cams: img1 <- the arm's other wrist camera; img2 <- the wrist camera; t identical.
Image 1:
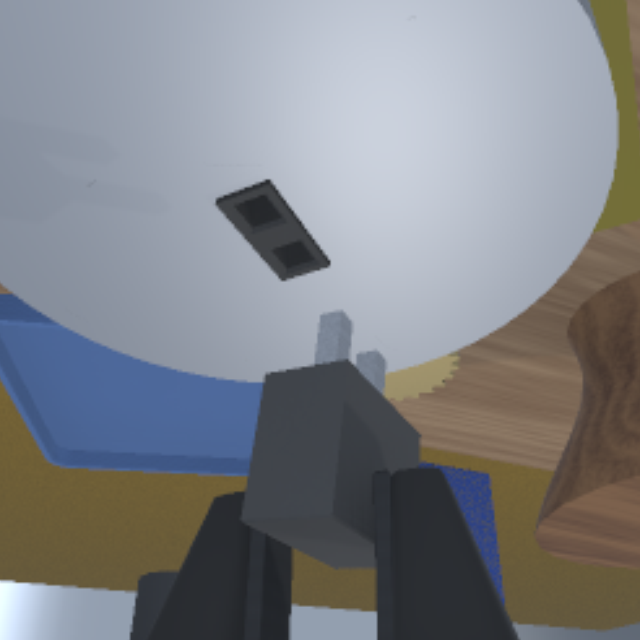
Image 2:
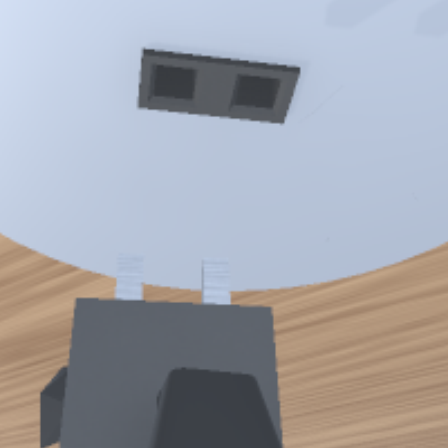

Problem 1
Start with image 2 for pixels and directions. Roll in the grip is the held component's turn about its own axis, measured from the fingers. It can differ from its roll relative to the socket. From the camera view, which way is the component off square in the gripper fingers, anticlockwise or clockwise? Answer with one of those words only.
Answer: anticlockwise
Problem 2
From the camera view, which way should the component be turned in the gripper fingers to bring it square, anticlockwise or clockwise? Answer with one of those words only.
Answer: clockwise
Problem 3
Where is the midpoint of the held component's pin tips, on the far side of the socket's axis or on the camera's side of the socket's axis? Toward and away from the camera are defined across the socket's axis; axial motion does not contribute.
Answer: far side
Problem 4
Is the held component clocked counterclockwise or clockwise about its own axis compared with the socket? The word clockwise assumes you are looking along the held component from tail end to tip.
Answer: counterclockwise
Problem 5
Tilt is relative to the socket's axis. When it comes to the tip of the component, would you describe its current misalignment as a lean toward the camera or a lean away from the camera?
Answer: Away
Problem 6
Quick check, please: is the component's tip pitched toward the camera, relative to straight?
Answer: No
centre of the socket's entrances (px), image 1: [276, 237]
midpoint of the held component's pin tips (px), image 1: [355, 338]
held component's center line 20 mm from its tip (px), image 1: [342, 458]
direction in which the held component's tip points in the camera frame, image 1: [0.09, -0.89, 0.44]
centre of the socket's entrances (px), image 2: [216, 91]
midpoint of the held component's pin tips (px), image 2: [173, 264]
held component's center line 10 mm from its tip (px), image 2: [172, 321]
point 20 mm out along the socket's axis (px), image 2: [216, 201]
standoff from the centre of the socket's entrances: 22.0 mm
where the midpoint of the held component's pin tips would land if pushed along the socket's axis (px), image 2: [177, 147]
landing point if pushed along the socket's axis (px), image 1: [352, 231]
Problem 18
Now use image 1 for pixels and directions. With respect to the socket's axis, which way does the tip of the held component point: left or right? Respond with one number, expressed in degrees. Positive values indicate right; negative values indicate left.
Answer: 6
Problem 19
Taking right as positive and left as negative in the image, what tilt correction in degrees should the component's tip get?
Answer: -6°
